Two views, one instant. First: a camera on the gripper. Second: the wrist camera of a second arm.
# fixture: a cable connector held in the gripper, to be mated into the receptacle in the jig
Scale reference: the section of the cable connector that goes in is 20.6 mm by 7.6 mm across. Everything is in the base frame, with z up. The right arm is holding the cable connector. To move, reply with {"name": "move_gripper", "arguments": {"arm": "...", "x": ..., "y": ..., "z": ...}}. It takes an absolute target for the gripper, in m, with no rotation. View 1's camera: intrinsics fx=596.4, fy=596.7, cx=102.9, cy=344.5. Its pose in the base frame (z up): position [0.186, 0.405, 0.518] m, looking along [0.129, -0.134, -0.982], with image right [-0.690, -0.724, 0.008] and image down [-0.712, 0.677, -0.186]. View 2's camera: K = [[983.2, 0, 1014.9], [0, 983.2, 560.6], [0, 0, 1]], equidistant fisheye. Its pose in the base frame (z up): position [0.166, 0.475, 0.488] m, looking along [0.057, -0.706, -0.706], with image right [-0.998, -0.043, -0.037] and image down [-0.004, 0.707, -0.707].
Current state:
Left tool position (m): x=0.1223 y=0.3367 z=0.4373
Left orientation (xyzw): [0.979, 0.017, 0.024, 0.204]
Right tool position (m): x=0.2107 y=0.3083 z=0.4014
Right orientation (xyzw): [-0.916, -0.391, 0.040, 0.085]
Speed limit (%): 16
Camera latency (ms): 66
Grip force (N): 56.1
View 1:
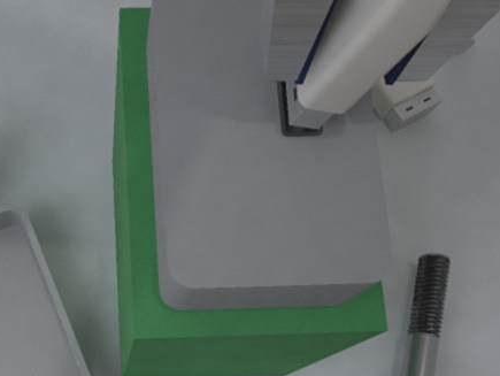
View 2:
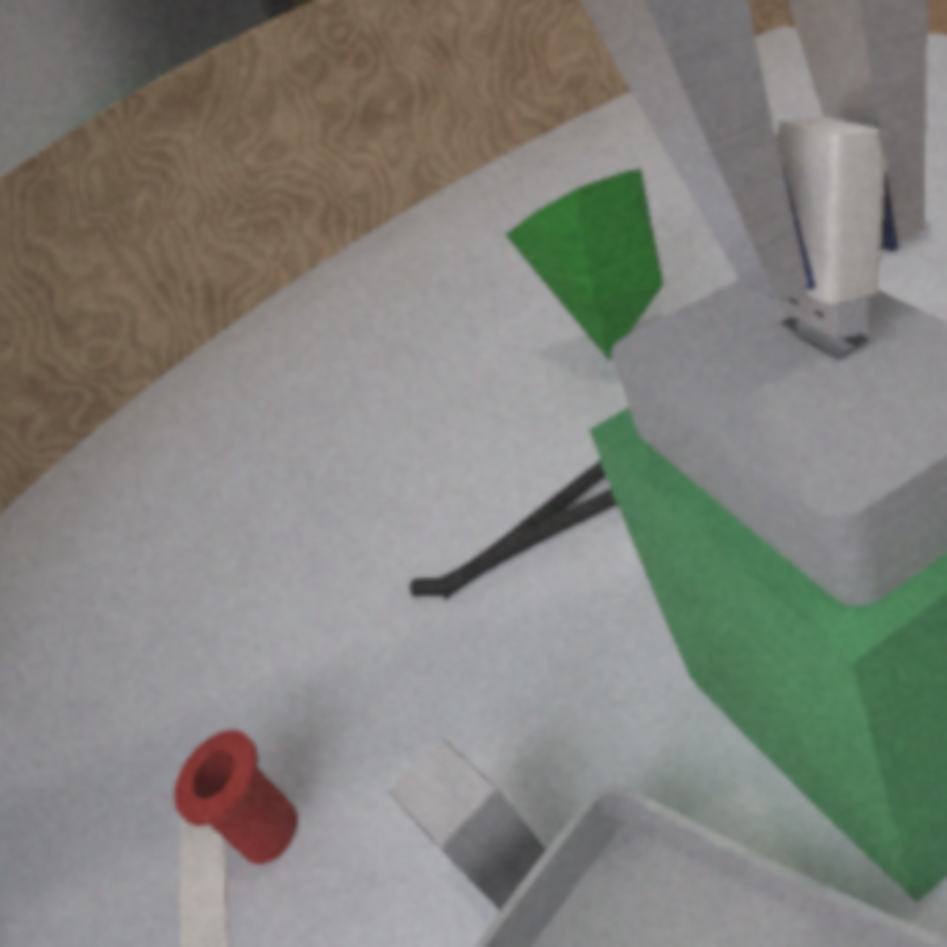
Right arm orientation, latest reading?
[-0.916, -0.391, 0.040, 0.085]

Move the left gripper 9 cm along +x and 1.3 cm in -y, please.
{"name": "move_gripper", "arguments": {"arm": "left", "x": 0.2123, "y": 0.3237, "z": 0.4373}}
